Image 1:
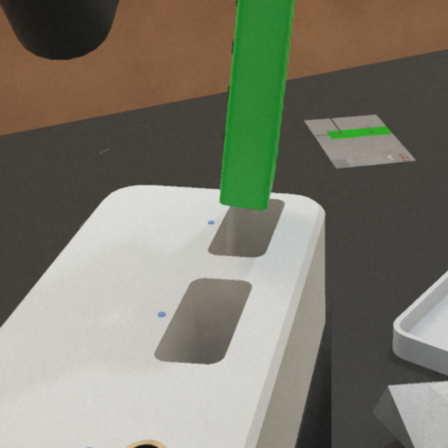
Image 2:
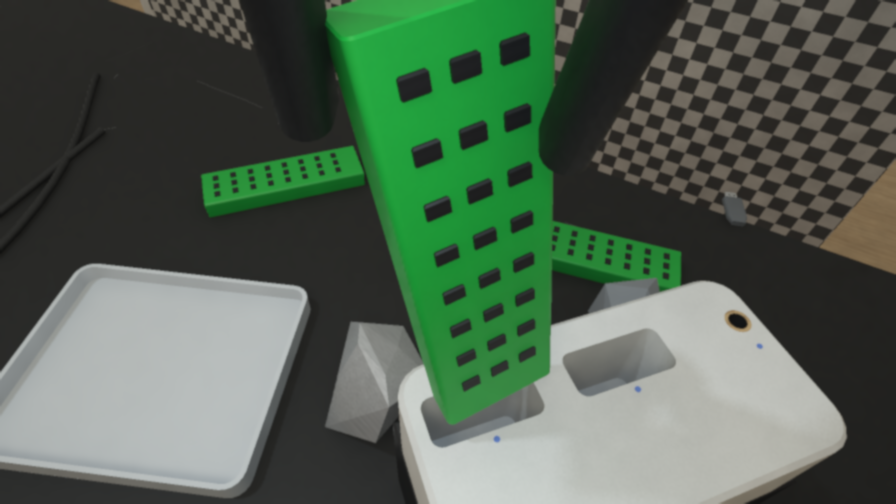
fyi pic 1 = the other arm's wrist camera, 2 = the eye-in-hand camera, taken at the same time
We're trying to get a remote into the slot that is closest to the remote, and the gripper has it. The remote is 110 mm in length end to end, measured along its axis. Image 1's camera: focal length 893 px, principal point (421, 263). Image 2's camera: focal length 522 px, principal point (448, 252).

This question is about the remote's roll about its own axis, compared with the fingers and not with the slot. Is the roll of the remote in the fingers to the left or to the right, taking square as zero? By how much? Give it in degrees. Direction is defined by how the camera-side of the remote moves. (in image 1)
Right, 29 degrees
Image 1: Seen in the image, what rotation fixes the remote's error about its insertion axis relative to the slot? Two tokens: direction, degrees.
clockwise 6
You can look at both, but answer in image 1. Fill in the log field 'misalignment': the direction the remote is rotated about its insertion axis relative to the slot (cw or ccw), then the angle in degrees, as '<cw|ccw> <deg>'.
ccw 6
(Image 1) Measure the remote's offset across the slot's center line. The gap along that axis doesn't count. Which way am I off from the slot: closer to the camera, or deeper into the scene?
Closer to the camera.
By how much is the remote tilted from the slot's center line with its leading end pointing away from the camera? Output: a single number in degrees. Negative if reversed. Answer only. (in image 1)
-6
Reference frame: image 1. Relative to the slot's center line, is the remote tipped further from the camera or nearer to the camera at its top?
Further
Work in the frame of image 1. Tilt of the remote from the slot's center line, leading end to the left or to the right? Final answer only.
Left
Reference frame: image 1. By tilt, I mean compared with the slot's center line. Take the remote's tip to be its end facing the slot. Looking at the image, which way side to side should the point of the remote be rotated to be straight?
Right
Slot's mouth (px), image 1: (248, 225)
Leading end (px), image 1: (248, 188)
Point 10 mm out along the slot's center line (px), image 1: (246, 194)
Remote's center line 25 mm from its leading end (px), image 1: (257, 102)
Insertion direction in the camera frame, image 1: [-0.05, 0.87, 0.50]
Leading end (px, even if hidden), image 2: (491, 382)
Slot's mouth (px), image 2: (482, 406)
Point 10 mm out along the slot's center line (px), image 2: (485, 391)
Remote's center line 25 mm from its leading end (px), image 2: (484, 332)
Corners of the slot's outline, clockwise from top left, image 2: (417, 401), (525, 366), (548, 411), (434, 451)
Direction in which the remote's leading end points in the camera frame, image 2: [0.13, 0.70, 0.71]
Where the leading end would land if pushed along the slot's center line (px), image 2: (487, 401)
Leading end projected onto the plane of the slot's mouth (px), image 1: (250, 228)
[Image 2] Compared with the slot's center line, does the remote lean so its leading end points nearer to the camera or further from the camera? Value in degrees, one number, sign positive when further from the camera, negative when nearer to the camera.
-1
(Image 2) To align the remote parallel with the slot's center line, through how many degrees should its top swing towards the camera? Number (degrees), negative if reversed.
1
